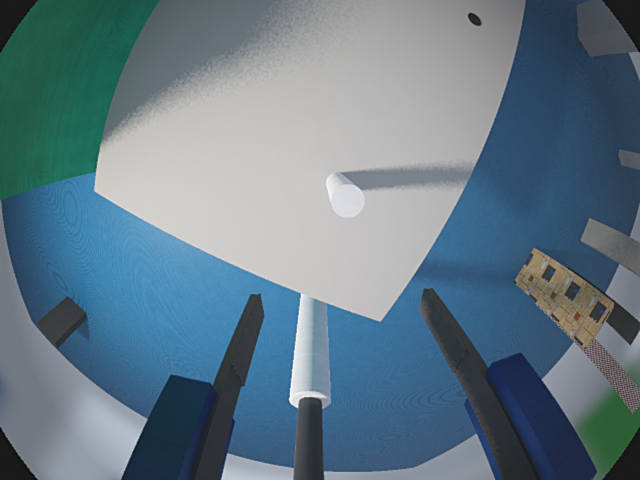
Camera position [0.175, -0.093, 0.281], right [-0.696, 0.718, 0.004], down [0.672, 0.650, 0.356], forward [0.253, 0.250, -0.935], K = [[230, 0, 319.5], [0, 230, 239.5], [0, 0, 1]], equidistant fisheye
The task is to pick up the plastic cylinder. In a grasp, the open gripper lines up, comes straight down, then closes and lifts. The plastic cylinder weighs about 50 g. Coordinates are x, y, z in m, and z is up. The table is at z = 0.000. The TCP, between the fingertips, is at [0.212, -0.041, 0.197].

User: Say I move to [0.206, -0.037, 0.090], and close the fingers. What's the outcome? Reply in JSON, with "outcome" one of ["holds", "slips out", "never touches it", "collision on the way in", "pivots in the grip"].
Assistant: {"outcome": "never touches it"}
